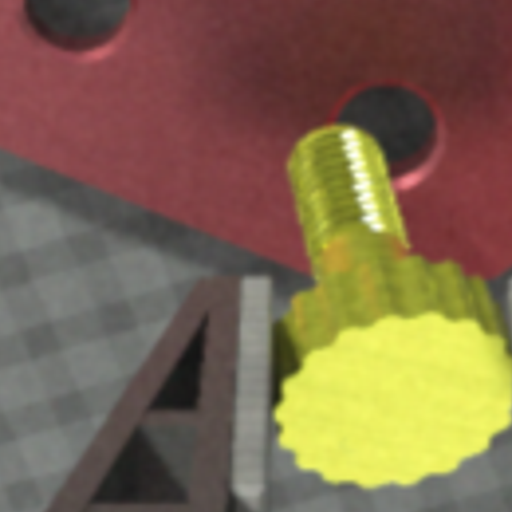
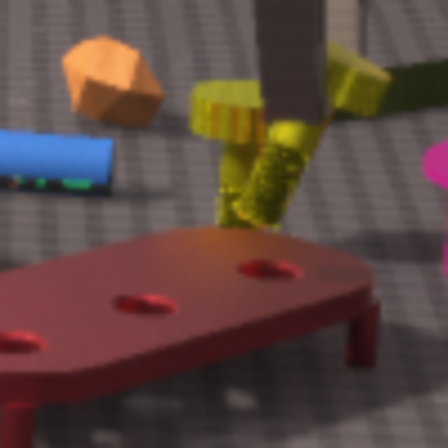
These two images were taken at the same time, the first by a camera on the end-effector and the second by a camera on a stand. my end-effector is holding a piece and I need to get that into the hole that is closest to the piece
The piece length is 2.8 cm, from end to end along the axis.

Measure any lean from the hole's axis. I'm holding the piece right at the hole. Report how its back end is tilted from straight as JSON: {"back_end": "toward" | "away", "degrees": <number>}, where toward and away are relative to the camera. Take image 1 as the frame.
{"back_end": "away", "degrees": 20.0}

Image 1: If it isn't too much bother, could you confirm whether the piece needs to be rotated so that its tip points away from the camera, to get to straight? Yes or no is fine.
Yes

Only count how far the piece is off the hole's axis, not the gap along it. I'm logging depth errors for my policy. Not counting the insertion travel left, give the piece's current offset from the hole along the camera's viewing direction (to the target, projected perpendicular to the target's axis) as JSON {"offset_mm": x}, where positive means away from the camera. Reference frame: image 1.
{"offset_mm": -2}

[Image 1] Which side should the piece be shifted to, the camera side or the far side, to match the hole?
The far side, 2 mm.

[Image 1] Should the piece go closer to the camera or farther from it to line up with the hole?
Farther

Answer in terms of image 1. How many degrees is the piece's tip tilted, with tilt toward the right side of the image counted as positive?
-8.3°

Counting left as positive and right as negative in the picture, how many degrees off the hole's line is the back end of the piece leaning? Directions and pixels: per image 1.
-8.3°

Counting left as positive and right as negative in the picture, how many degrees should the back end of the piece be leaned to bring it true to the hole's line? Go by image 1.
8.3°

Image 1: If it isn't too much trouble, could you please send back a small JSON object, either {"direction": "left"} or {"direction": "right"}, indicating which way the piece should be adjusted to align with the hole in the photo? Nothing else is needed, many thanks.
{"direction": "right"}
